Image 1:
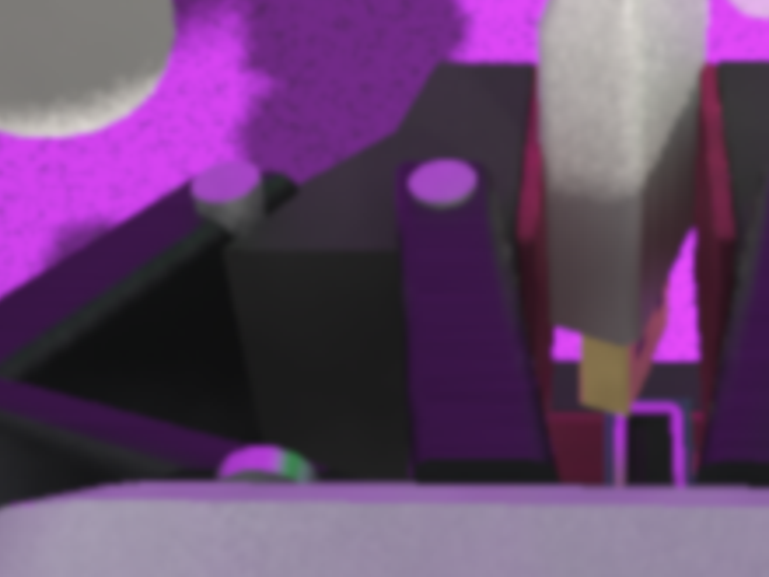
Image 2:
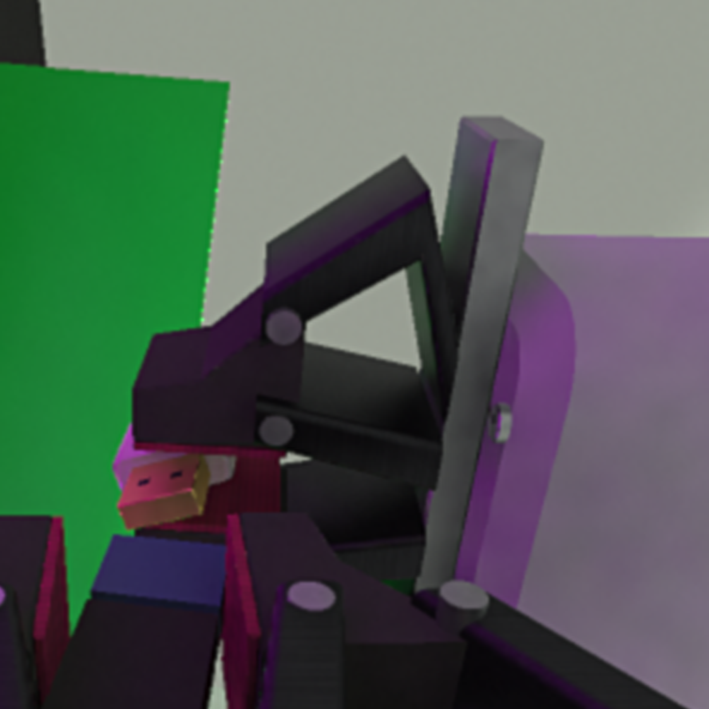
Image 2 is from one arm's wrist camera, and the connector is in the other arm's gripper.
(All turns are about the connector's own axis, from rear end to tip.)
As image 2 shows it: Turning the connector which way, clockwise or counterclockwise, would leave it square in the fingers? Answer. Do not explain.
Clockwise
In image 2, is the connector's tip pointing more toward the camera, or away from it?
Toward
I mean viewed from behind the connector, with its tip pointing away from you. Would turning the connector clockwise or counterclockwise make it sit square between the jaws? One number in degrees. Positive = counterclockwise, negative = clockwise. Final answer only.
+20.2
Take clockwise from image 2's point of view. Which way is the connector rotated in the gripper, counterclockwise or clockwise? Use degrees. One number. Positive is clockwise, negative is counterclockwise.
-20.2
